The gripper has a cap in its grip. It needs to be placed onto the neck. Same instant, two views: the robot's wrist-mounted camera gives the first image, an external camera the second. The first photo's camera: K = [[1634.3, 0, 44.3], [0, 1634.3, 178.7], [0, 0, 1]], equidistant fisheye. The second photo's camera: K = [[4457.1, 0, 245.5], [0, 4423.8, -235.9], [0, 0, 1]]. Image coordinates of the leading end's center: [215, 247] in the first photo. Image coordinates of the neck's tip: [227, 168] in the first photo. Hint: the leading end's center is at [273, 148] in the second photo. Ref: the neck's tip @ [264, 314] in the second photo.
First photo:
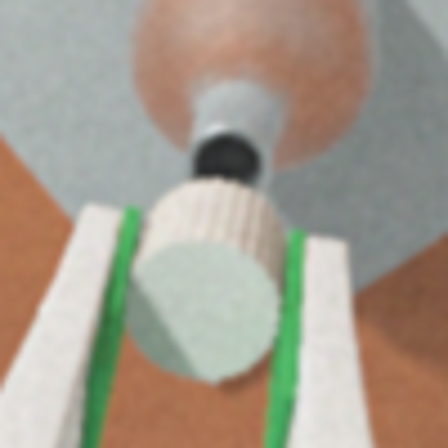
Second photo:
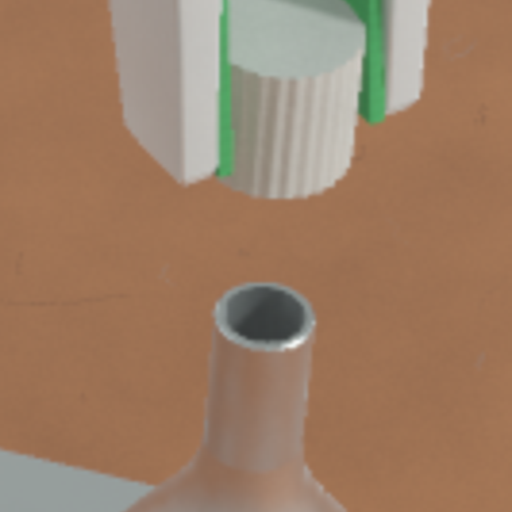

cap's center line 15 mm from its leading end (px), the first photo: [202, 302]
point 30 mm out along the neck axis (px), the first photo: [205, 261]
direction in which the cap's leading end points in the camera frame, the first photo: [0.19, -0.37, 0.91]
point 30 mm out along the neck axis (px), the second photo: [284, 112]
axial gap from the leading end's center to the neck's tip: 24.8 mm
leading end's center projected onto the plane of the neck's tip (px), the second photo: [257, 314]
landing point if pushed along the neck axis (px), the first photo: [232, 171]
